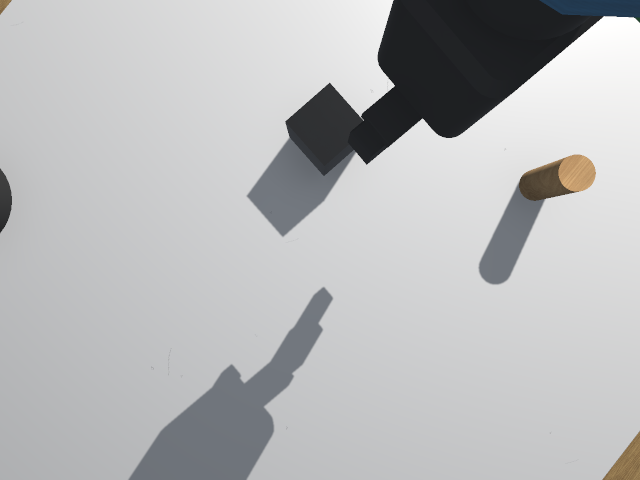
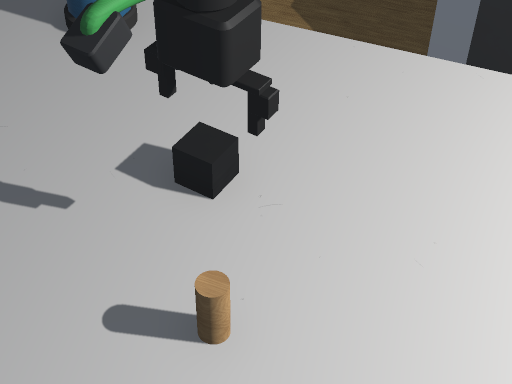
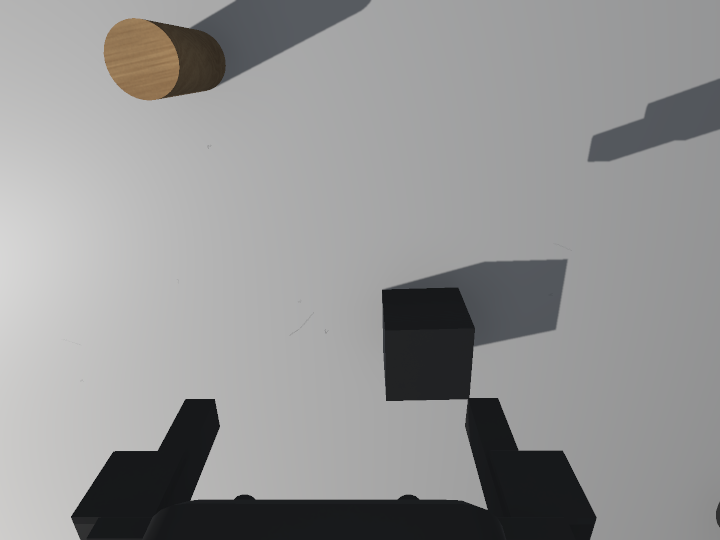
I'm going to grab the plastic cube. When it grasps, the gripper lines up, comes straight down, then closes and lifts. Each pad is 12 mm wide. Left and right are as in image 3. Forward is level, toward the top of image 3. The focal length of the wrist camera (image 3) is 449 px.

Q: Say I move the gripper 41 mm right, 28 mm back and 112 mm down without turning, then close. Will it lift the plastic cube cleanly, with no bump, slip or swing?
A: Yes

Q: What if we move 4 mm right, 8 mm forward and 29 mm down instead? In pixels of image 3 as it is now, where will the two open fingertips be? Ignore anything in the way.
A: [248, 340] and [463, 338]

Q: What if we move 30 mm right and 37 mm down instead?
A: [320, 347] and [522, 346]

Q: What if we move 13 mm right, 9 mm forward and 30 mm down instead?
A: [273, 337] and [486, 336]

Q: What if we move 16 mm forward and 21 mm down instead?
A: [229, 335] and [458, 333]

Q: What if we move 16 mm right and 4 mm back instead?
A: [267, 420] and [512, 419]

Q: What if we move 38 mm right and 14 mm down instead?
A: [335, 383] and [563, 382]

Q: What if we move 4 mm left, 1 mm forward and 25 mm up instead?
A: [177, 472] and [471, 471]

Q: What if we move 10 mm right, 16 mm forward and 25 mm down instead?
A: [261, 327] and [484, 326]
